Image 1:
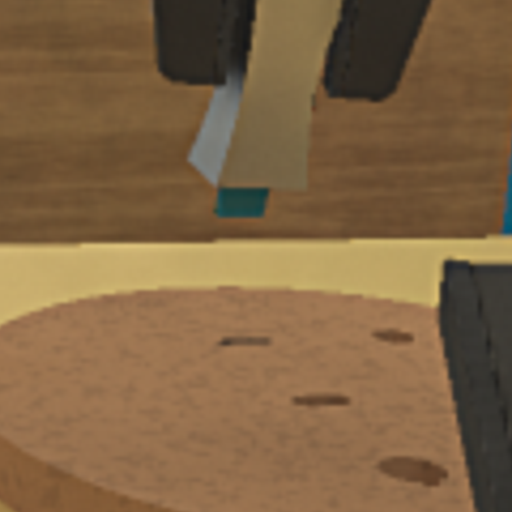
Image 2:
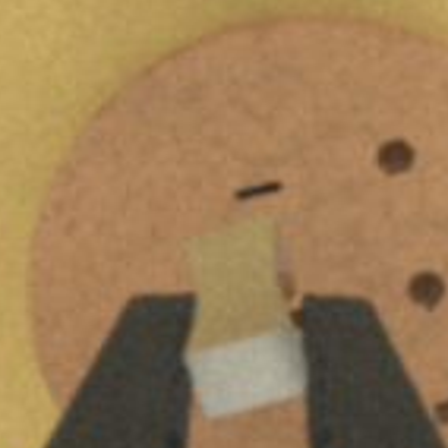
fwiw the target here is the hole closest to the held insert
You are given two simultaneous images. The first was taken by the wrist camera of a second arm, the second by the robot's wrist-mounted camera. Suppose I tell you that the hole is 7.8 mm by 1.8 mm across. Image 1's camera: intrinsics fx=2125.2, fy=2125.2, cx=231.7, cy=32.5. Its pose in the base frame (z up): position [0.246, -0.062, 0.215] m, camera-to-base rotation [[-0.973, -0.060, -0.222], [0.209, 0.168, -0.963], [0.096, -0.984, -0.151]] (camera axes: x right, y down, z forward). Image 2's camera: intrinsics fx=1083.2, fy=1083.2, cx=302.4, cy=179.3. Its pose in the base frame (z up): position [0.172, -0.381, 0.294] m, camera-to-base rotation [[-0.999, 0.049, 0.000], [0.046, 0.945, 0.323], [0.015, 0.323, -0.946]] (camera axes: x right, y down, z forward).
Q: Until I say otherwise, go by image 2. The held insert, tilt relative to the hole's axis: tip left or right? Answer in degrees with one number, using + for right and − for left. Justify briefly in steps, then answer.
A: Tip at (237, 234)
30 mm back along its center line: (248, 357)
If it were straight, that would be at (226, 330)
The difference has a component of 24.7 px right
At about 8.53 px/mm, that's 24.7 / 8.53 = 2.9 mm
Its back end leans asin(2.9 / 30) = 6° that way, so its tip points left
Final answer: -6
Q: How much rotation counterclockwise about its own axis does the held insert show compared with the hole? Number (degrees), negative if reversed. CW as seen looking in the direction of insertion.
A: 1
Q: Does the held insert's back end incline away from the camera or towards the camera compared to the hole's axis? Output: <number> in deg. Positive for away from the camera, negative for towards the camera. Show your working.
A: Tip at (237, 234)
30 mm back along its center line: (248, 357)
If it were straight, that would be at (226, 330)
The difference has a component of 26.4 px away from the camera
At about 7.65 px/mm, that's 26.4 / 7.65 = 3.5 mm
Its back end leans asin(3.5 / 30) = 7° that way, so its tip points towards the camera
Final answer: 7
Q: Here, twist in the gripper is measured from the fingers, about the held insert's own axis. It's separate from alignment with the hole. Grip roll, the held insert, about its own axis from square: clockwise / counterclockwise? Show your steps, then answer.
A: Across its tip, its midline runs from (213, 241) to (260, 228)
Square in the fingers, that would run from (212, 235) to (261, 234)
So it's rolled about 17° counterclockwise
Final answer: counterclockwise
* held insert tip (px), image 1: (238, 216)
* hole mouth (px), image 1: (245, 341)
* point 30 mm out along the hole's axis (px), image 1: (267, 119)
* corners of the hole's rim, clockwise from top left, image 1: (215, 340), (268, 338), (274, 342), (221, 344)
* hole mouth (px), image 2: (258, 190)
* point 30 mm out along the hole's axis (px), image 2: (253, 266)
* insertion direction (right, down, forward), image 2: [-0.02, -0.32, 0.95]
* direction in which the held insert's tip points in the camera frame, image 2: [-0.10, -0.44, 0.89]
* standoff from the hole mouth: 17.1 mm
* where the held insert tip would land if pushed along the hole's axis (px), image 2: (241, 194)
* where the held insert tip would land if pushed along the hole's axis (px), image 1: (226, 342)
